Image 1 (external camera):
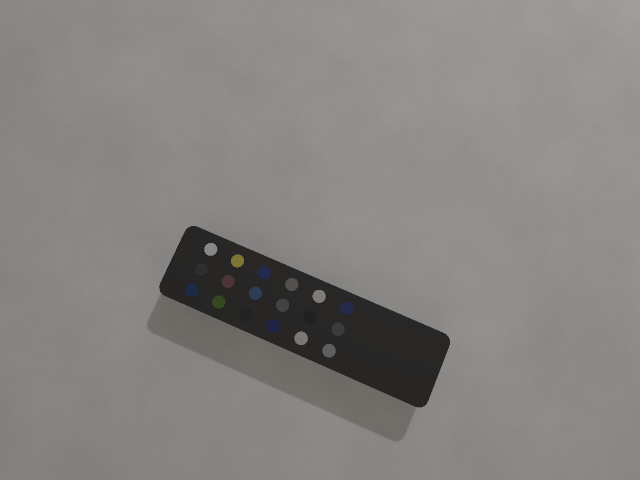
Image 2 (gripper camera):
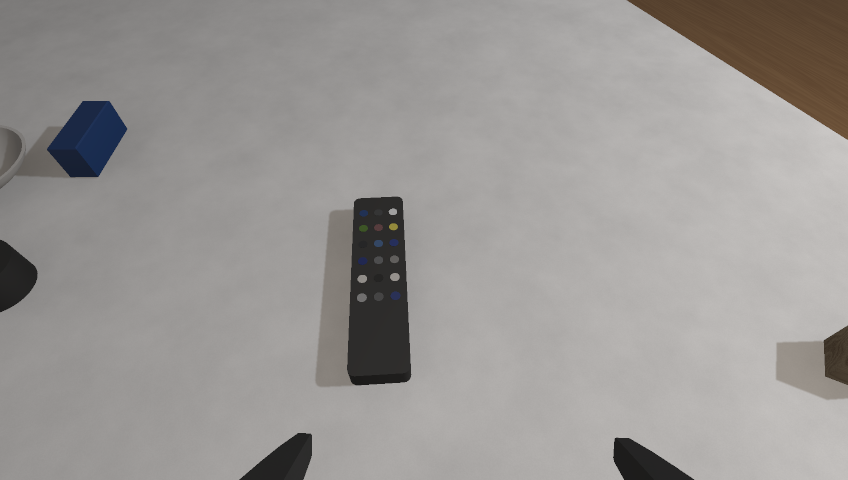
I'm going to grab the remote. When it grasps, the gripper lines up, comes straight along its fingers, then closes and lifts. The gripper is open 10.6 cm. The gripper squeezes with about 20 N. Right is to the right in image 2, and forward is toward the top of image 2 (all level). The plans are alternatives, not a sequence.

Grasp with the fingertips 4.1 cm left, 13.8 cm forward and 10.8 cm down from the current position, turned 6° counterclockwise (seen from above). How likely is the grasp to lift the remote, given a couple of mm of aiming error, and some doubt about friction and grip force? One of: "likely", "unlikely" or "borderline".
borderline

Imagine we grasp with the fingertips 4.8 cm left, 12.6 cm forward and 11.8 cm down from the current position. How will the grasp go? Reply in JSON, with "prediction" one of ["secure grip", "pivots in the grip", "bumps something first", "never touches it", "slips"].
{"prediction": "secure grip"}

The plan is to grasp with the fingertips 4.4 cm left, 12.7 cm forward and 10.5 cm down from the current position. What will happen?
The fingers miss it, and close on air.

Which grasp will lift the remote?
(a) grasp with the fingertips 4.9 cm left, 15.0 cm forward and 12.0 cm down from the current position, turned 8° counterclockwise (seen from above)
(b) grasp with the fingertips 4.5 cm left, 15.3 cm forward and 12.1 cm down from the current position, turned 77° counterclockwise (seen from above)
(a)

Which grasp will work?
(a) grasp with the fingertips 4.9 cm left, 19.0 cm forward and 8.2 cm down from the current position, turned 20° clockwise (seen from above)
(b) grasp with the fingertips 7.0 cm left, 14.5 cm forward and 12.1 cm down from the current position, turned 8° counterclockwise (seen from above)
(b)

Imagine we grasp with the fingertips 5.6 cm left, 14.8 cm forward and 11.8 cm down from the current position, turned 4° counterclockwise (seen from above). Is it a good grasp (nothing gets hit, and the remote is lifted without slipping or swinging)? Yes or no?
Yes

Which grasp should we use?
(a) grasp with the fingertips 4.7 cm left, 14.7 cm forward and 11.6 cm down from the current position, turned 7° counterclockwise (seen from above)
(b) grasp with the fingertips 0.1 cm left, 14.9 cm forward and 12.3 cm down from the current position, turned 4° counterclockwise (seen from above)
(a)
